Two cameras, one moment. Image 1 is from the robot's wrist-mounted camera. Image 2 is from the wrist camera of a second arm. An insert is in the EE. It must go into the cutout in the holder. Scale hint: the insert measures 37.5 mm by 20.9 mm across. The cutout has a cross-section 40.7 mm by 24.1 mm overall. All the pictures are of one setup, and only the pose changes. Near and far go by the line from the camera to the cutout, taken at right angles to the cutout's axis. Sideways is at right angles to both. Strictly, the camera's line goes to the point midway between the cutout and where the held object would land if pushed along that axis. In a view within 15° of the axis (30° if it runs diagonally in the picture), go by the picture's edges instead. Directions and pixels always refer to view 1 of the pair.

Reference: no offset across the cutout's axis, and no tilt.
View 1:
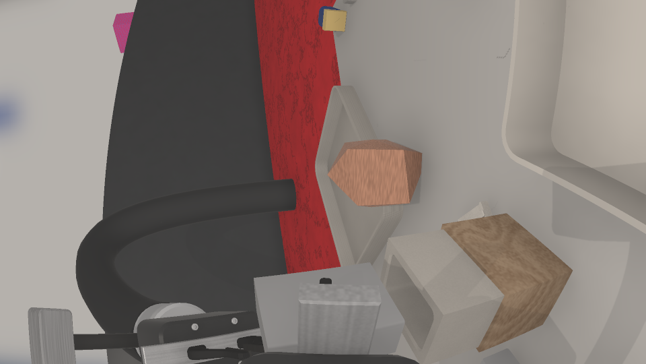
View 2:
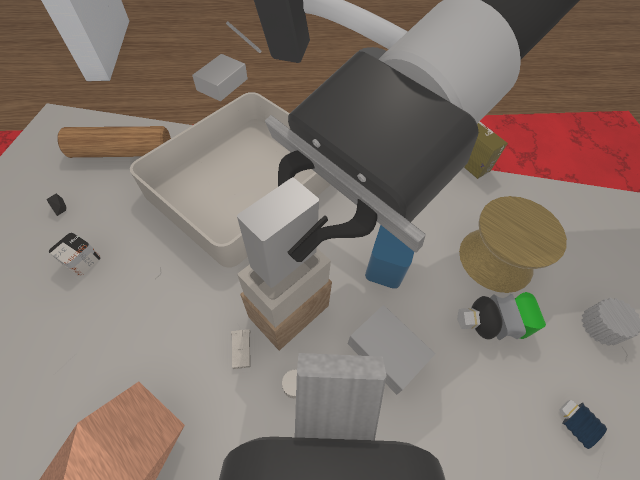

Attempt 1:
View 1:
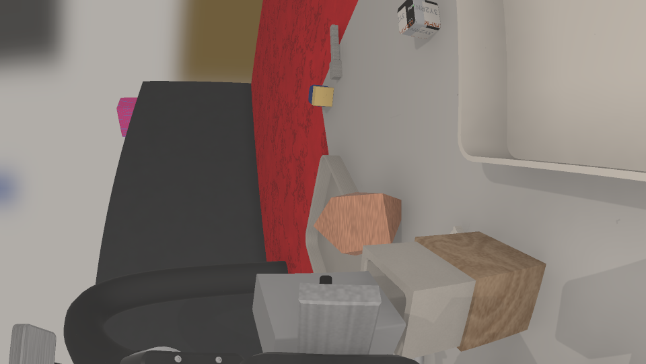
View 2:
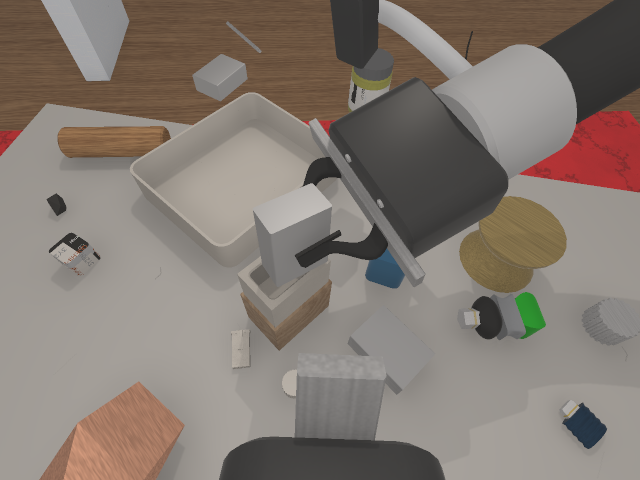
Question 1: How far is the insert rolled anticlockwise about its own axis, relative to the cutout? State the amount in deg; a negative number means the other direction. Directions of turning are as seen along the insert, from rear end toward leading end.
-11

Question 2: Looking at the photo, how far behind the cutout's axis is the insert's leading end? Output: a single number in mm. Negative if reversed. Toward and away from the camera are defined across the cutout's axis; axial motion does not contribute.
-3.4

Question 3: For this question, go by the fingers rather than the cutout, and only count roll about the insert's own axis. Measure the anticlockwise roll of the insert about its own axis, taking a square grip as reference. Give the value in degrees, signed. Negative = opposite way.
4

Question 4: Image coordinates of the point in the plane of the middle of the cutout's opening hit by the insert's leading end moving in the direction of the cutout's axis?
(385, 312)

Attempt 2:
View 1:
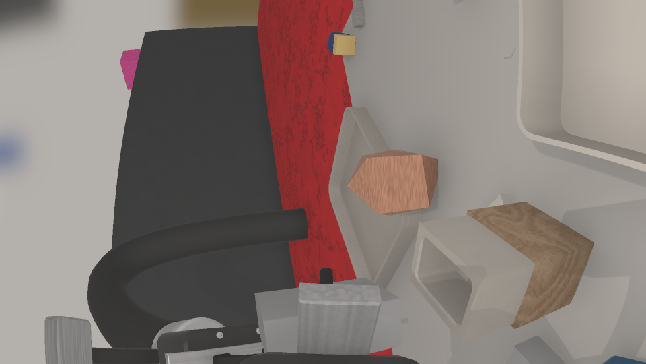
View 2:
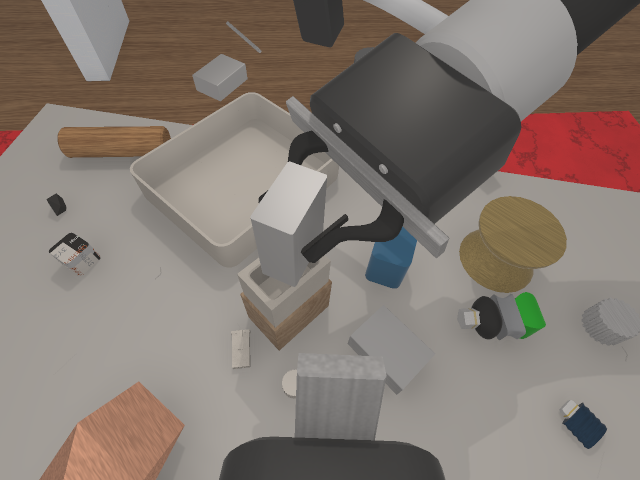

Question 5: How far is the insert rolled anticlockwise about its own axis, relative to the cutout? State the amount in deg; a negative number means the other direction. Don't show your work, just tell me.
22

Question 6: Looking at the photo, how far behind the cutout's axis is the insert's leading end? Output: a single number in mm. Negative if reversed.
5.9

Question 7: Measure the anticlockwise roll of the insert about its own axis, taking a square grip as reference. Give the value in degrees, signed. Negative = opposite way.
28

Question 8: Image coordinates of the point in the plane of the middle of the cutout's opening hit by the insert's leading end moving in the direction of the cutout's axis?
(436, 296)

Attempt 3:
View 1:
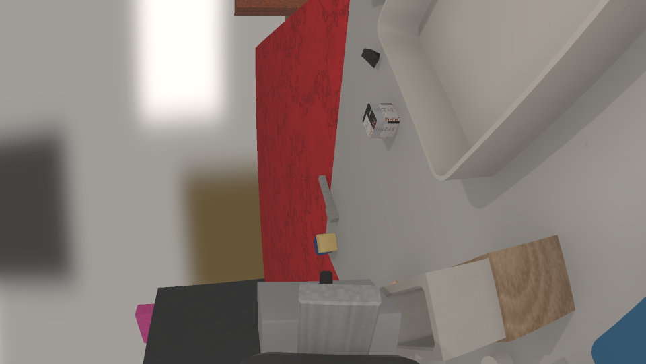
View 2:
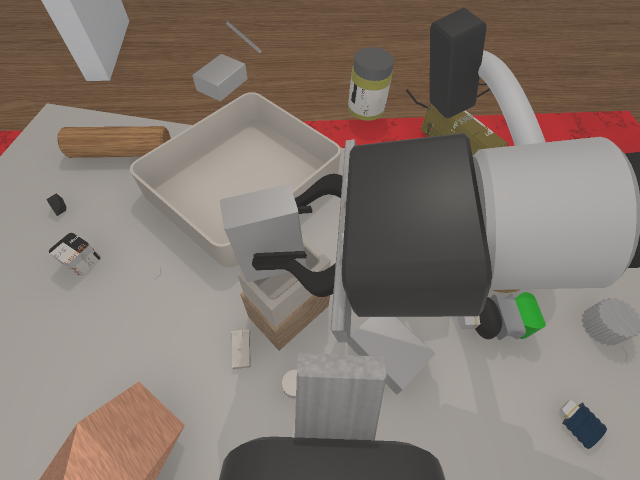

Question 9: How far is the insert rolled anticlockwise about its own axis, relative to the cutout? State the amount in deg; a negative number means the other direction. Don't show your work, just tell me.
-29

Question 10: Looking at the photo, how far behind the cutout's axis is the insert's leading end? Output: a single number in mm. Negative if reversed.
4.6

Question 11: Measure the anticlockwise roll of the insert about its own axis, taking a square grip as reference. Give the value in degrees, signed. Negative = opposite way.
21

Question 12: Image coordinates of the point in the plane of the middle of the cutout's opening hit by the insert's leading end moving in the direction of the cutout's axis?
(398, 311)

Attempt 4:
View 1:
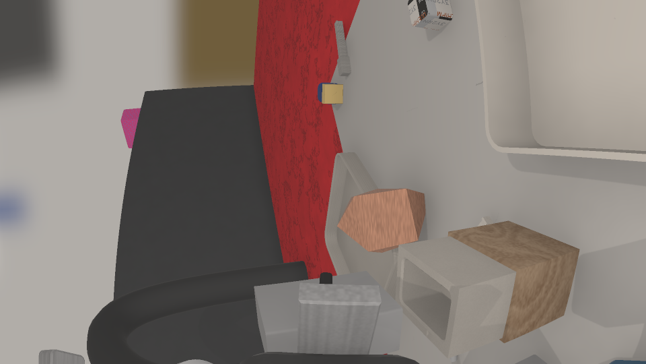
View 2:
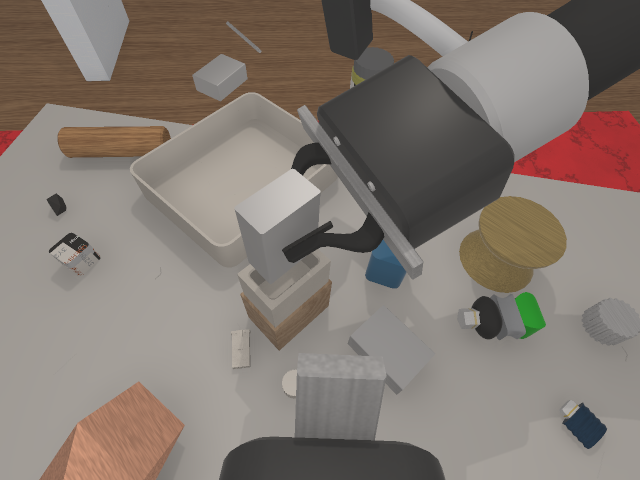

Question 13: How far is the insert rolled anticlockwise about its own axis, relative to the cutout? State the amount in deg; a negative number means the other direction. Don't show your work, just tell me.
0

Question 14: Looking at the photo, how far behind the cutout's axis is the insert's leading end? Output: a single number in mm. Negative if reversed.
1.4

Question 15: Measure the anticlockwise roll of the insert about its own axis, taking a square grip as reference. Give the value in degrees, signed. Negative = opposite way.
16

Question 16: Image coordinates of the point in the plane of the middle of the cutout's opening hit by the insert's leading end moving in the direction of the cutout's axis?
(420, 299)

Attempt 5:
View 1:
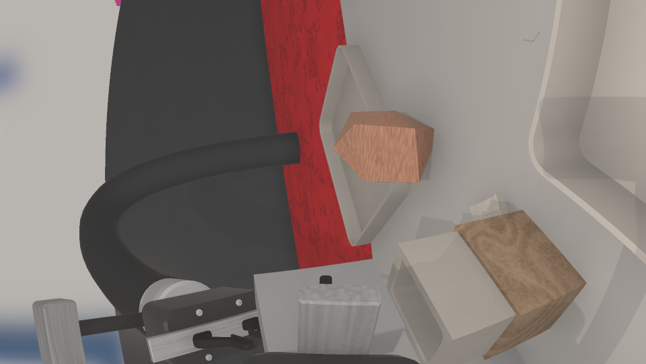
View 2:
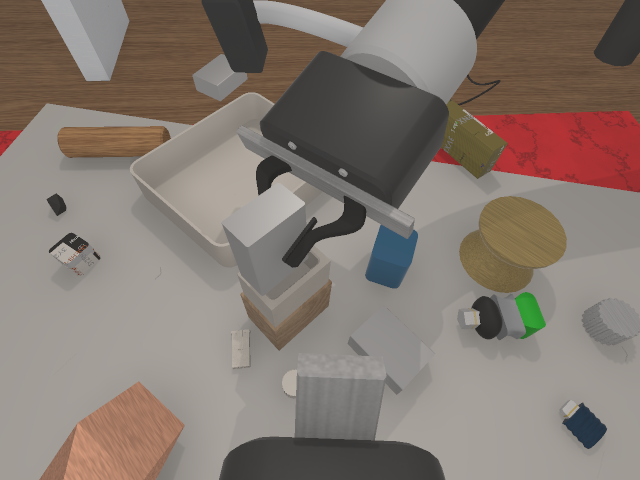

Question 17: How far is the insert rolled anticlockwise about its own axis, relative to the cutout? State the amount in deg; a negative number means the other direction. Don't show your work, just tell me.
1

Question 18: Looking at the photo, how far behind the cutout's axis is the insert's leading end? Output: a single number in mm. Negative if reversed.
4.1

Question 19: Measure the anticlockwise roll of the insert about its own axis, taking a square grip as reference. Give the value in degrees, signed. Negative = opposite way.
-8

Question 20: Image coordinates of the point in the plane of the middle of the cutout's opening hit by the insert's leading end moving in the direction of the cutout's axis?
(406, 298)
